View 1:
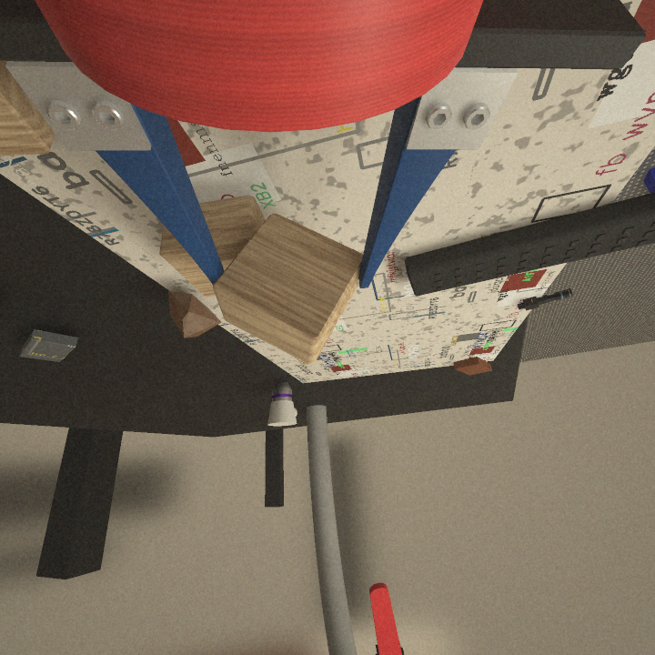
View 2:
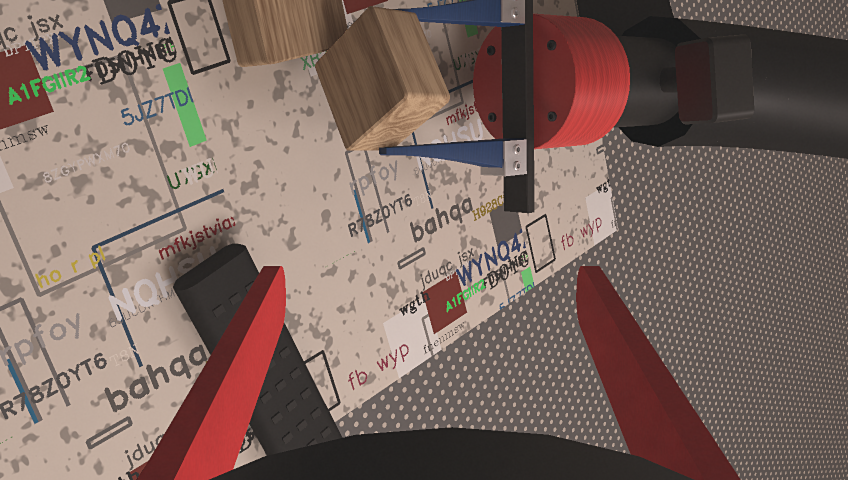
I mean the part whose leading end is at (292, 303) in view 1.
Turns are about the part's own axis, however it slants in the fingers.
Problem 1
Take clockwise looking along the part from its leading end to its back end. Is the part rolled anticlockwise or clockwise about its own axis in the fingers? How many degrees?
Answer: 31° anticlockwise
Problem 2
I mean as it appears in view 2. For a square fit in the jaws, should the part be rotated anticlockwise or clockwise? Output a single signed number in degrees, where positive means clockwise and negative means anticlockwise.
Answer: +31
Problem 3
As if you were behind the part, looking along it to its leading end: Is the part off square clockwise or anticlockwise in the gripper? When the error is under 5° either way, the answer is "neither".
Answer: clockwise
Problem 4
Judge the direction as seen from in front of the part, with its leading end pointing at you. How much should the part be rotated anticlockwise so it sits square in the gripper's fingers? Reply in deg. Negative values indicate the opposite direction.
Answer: -31
